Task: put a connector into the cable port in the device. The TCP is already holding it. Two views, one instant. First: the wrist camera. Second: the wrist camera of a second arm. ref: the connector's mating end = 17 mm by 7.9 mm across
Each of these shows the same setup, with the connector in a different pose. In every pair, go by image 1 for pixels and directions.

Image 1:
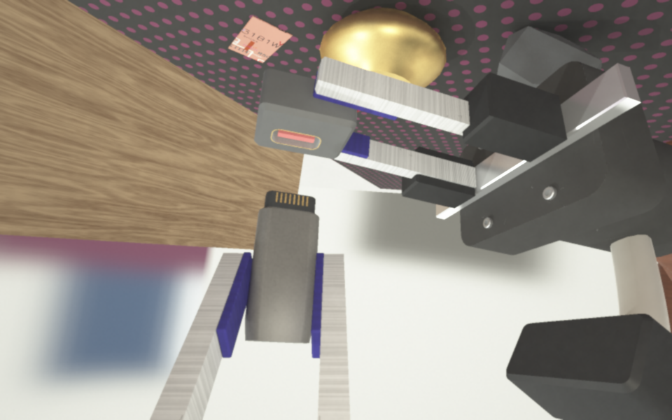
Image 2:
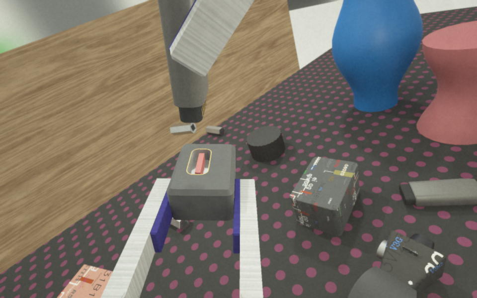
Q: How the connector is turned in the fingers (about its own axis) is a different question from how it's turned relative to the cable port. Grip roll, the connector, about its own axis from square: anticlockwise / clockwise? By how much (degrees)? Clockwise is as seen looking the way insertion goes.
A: 16° clockwise
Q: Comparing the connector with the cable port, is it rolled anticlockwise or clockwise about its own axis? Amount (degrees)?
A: 0°
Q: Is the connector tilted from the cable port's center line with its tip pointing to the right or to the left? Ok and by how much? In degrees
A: 0°
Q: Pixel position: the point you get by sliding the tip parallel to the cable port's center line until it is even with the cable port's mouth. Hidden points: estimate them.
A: [296, 139]
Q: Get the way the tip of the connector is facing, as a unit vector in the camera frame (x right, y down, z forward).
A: [0.03, -0.92, 0.39]

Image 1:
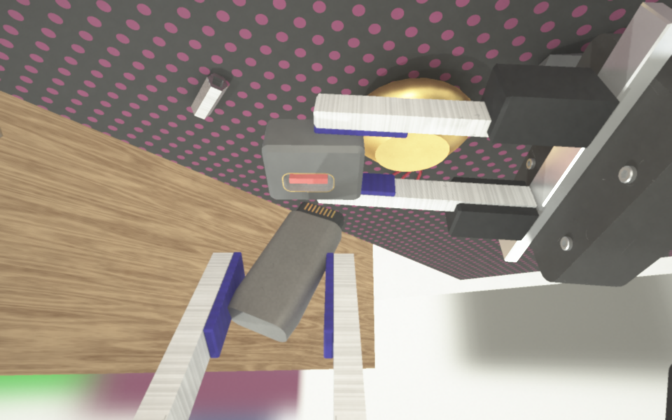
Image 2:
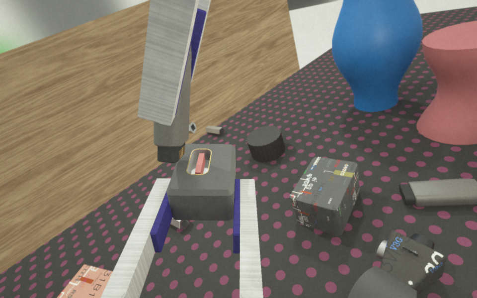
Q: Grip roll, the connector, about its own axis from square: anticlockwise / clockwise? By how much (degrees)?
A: 1° clockwise
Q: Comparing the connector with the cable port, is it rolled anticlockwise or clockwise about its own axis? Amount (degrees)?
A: 0°
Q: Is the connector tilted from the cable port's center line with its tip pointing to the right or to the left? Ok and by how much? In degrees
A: 22° right
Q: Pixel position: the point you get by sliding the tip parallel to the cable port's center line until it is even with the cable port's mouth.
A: [322, 201]
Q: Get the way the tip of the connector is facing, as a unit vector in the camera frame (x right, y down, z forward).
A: [0.37, -0.65, 0.67]

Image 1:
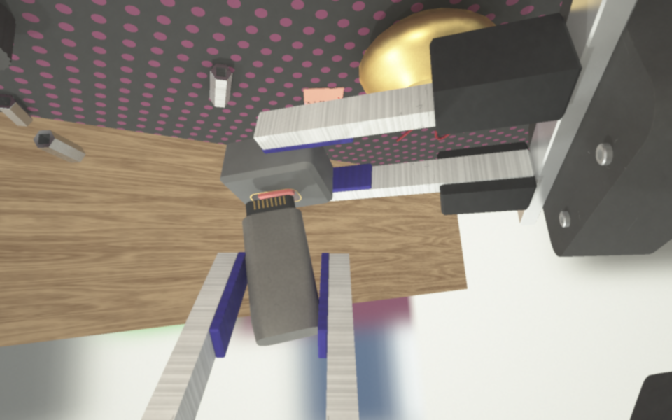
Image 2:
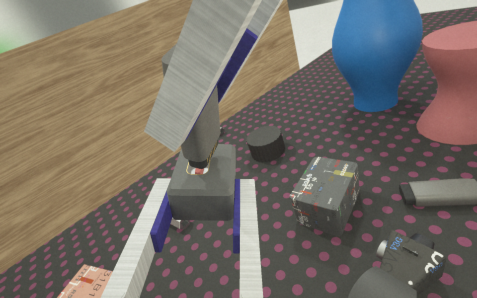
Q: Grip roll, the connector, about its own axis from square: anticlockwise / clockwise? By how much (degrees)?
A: 0°
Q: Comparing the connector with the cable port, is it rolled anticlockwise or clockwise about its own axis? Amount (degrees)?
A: 17° clockwise
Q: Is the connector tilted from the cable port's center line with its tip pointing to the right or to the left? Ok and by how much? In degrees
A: 12° left
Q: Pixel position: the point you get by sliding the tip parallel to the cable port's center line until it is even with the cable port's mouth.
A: [271, 195]
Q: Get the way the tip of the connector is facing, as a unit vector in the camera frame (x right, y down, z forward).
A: [-0.22, -0.82, 0.53]

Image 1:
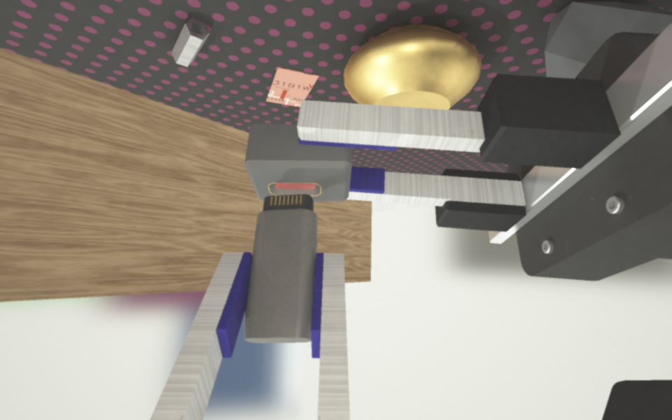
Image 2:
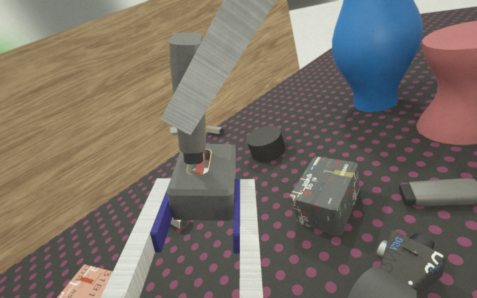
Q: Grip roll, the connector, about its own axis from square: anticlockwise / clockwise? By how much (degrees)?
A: 7° anticlockwise
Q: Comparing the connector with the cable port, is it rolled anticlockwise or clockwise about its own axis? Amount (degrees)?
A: 7° anticlockwise
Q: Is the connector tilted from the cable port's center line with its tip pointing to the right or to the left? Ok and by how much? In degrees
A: 0°
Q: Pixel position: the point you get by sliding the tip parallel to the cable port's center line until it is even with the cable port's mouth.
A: [289, 192]
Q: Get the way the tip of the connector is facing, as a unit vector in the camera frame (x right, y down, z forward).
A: [0.00, -0.88, 0.48]
